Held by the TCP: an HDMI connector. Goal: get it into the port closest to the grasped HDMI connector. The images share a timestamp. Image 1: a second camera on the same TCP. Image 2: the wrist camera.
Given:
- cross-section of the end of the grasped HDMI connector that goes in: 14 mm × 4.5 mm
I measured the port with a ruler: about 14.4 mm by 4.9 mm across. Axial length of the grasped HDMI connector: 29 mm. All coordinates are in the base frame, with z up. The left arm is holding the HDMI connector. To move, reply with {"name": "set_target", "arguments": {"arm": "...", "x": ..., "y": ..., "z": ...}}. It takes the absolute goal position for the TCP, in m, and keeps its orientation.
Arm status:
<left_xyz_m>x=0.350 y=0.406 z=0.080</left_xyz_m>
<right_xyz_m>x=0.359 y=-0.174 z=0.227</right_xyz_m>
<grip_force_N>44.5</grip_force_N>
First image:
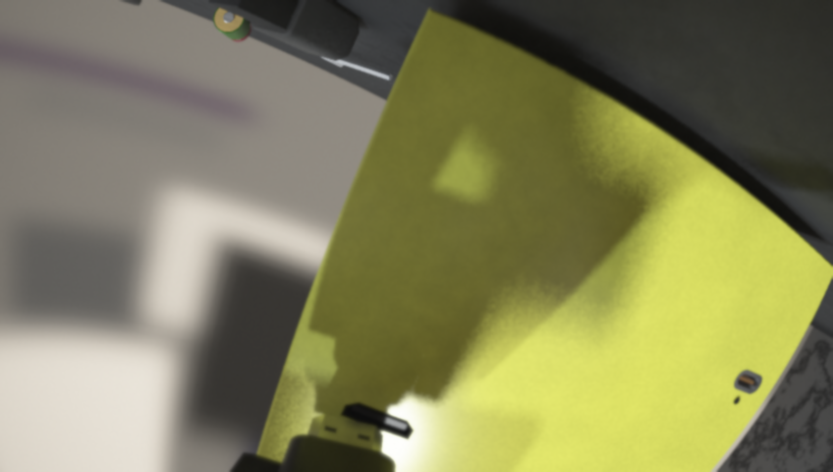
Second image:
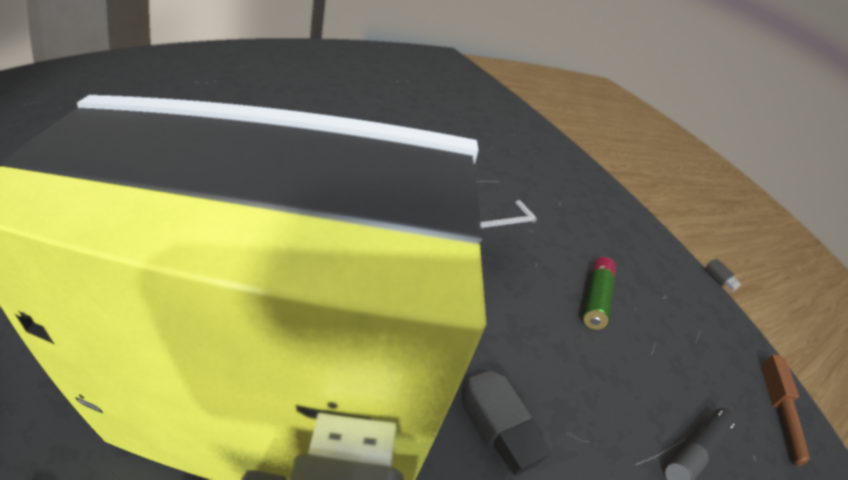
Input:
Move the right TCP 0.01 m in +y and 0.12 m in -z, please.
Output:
{"name": "set_target", "arguments": {"arm": "right", "x": 0.359, "y": -0.164, "z": 0.107}}
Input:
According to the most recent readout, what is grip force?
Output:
44.5 N
